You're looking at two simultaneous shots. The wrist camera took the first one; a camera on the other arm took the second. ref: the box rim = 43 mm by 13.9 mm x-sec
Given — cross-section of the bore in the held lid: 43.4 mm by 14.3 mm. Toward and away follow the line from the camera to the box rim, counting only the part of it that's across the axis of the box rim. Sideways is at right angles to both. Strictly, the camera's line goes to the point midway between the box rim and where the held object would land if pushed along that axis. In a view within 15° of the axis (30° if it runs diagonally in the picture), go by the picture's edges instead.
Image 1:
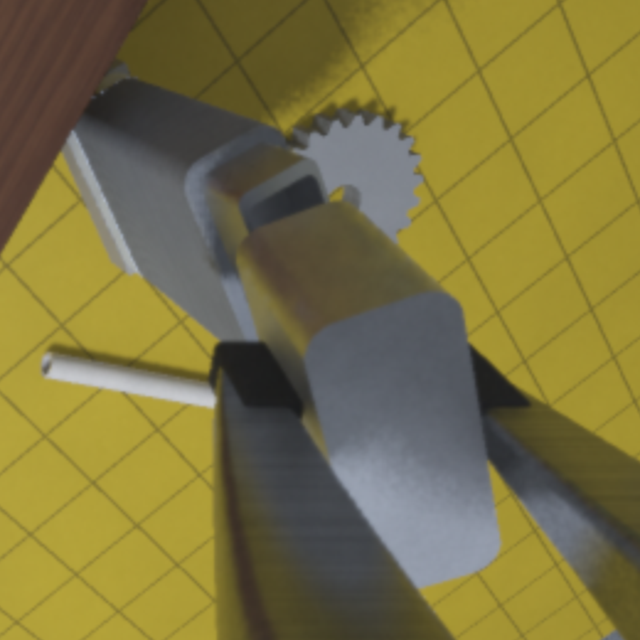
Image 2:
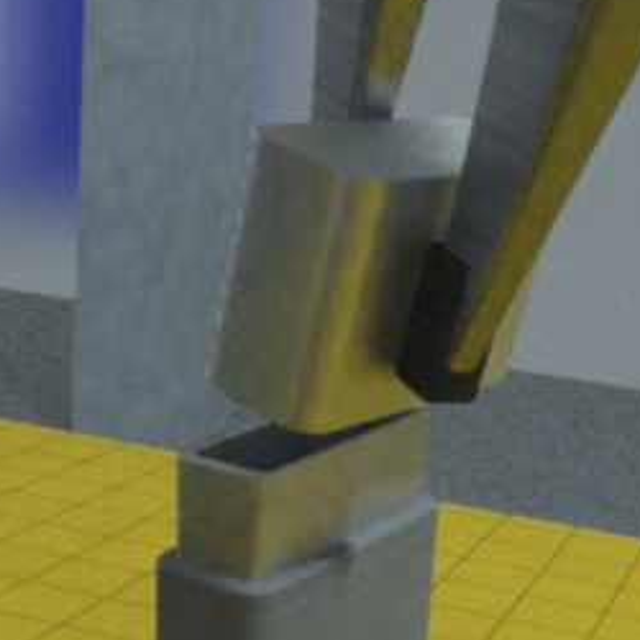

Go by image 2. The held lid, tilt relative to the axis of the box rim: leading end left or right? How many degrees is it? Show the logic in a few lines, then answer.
Leading end at [364, 378]
30 mm back along its center line: [421, 153]
If it were straight, that would be at [378, 142]
The difference has a component of 43.4 px right
At about 8.0 px/mm, that's 43.4 / 8.0 = 5.4 mm
Its rear end leans asin(5.4 / 30) = 10° that way, so its leading end points left
So: left, 10°
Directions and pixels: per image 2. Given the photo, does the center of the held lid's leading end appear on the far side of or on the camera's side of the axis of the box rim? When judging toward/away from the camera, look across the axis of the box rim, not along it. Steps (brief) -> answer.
Image 2: leading end at [364, 378], box rim at [310, 430]
Image 1: leading end at [324, 344], box rim at [314, 287]
Let g be the gap along the axis, d the offset away from image 2's camera, and s the offset to the right in image 2
s ≈ 6.8 mm
In image 2 it looks 7.2 mm out along the axis: 0.96 g + 0.29 d - 0.01 s = 7.2
In image 1 it looks 6.3 mm out along the axis: 0.61 g + 0.79 d + 0.02 s = 6.3
Solving: g = 6.8 mm, d = 2.6 mm
So: far side
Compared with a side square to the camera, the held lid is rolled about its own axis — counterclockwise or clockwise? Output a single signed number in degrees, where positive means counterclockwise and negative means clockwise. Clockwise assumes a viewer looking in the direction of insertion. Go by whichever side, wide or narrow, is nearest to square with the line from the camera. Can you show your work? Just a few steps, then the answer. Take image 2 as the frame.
Across its leading end, its midline runs from [310, 349] to [419, 407]
Square to the camera, that would run from [294, 359] to [433, 396]
So it's rolled about 33° clockwise
So: -33
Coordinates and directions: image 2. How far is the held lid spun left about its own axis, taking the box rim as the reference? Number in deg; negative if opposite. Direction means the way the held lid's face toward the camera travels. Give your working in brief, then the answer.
Across its leading end, its midline runs from [310, 349] to [419, 407]
Matched to the box rim, that would run from [307, 350] to [423, 406]
So it's rolled about 5° left
So: 5
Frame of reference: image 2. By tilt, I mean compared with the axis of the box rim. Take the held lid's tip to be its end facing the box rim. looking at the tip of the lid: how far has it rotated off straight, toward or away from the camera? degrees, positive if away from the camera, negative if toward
+6°
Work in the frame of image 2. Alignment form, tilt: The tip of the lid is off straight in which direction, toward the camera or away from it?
The tip is off straight by 6° away from the camera.
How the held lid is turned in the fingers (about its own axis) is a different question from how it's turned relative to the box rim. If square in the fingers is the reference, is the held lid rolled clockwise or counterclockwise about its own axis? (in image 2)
counterclockwise
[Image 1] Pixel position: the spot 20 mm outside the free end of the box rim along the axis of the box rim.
[389, 333]
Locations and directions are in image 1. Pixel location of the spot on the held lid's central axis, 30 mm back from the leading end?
[405, 454]
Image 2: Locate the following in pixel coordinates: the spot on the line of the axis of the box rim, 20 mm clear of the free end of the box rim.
[317, 279]
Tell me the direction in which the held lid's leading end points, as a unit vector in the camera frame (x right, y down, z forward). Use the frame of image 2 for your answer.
[-0.22, 0.82, 0.52]
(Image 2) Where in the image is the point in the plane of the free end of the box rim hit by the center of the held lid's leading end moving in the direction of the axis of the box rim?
[361, 427]
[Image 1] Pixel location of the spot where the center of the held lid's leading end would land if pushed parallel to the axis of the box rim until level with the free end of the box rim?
[302, 328]
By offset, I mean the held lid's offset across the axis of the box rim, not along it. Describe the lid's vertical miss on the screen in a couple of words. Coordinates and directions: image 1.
Too far down
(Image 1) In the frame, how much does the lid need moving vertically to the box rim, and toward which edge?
6.7 mm, toward the top edge
